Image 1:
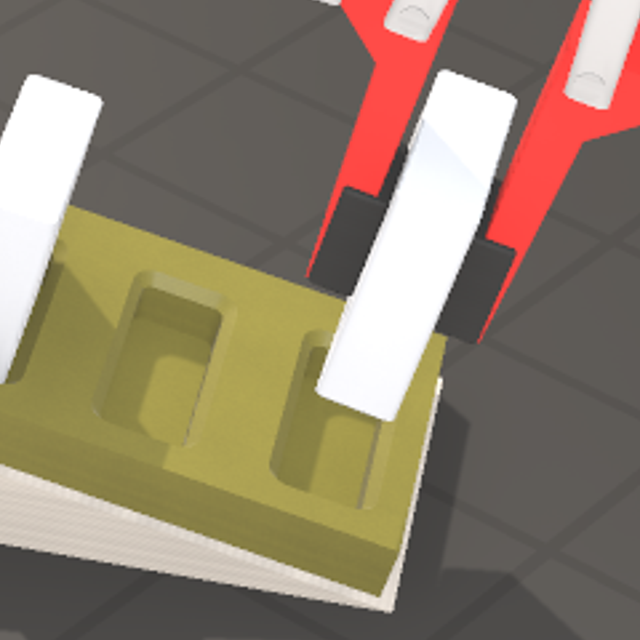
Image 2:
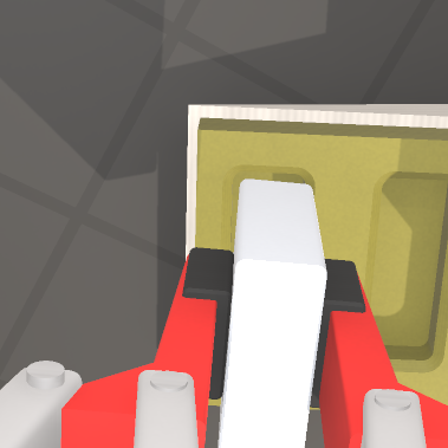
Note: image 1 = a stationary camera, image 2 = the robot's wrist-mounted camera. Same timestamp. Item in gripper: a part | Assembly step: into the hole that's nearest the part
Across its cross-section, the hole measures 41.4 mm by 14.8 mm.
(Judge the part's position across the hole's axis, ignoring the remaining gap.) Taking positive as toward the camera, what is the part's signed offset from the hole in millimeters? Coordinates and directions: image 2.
+6.1 mm

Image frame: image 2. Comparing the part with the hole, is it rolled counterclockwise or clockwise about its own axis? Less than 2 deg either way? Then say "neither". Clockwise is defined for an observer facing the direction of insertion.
clockwise

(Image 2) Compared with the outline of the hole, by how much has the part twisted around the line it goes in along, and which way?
Clockwise, 3°.
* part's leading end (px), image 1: (375, 342)
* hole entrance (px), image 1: (339, 417)
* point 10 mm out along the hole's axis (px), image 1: (359, 371)
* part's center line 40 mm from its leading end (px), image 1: (459, 144)
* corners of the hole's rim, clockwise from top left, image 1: (316, 334), (398, 362), (364, 504), (278, 474)
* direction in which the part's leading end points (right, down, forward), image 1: [-0.24, 0.72, 0.65]
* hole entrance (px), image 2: (264, 270)
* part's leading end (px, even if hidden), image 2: (266, 282)
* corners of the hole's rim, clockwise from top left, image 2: (232, 173), (306, 177), (293, 359), (226, 356)
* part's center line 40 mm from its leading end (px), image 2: (268, 385)
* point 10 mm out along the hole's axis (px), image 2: (264, 289)
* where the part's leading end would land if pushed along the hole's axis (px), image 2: (265, 243)
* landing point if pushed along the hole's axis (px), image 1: (335, 438)
